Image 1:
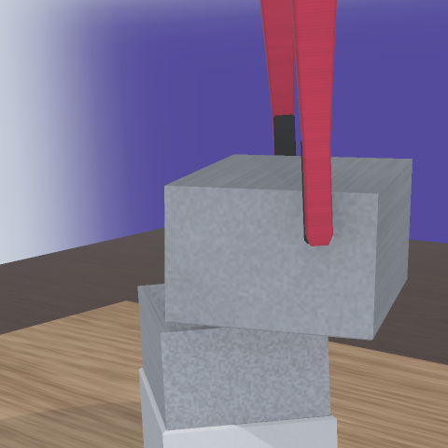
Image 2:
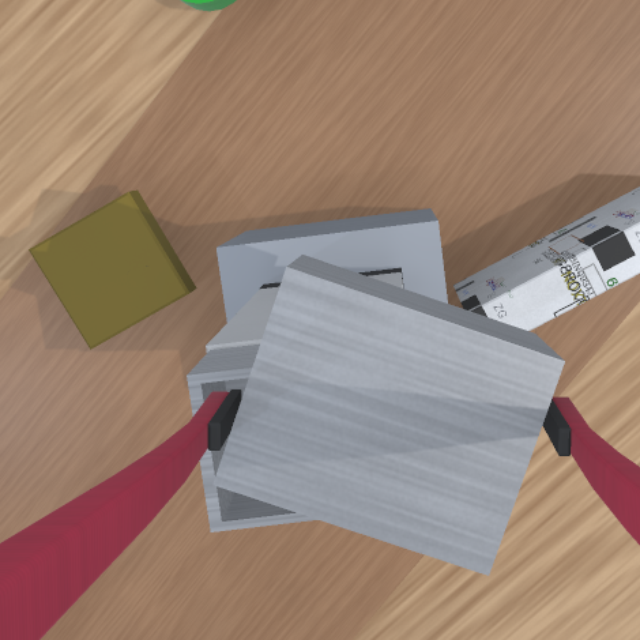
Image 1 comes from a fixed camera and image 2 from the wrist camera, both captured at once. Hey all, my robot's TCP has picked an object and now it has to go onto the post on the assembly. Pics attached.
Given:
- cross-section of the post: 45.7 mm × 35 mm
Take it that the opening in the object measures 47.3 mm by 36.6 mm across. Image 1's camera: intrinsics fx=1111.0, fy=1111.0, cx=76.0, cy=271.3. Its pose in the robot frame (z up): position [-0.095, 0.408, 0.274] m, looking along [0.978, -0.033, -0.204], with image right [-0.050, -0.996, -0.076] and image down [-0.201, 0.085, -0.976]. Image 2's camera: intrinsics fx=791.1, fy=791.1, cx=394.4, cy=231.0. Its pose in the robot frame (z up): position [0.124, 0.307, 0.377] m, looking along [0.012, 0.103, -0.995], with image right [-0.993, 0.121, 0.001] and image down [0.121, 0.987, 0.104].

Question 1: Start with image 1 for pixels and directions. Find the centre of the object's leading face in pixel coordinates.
(293, 300)

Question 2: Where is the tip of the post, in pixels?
(224, 300)

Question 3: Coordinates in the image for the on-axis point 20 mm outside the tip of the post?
(219, 214)

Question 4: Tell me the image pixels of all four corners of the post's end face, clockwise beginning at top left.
(137, 286), (277, 274), (327, 318), (160, 333)

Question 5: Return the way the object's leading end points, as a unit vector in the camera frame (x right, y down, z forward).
[0.02, 0.97, 0.22]

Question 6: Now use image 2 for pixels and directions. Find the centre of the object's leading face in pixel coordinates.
(387, 384)

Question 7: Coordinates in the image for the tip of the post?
(304, 442)

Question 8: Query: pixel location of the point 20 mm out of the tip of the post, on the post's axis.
(292, 481)

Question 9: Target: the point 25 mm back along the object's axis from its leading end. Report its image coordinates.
(388, 419)

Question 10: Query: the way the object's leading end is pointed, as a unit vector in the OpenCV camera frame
[-0.01, -0.05, 1.00]

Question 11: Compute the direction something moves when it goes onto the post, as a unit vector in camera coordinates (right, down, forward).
[0.00, -0.10, 0.99]

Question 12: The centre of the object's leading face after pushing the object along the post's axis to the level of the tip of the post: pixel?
(388, 379)

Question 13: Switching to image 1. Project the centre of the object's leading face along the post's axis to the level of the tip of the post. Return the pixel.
(294, 316)

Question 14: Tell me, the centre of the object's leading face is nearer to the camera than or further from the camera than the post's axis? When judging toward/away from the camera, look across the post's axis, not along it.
nearer

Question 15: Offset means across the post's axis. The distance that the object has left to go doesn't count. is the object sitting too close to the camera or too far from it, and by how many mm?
too close to the camera, 17 mm

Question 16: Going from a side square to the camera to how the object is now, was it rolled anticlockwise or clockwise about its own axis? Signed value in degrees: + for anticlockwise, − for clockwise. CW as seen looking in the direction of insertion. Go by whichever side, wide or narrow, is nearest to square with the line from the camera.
-12

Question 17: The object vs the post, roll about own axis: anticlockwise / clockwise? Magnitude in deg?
clockwise, 26 degrees

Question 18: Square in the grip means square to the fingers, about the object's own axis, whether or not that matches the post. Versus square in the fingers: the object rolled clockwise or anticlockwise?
clockwise

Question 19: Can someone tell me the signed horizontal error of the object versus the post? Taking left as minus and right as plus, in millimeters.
+15 mm

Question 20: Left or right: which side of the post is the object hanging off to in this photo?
right

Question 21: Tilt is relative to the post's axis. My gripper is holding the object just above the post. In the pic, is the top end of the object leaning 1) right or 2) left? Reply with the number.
1

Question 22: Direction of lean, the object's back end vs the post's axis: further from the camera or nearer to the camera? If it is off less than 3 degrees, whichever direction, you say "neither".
neither
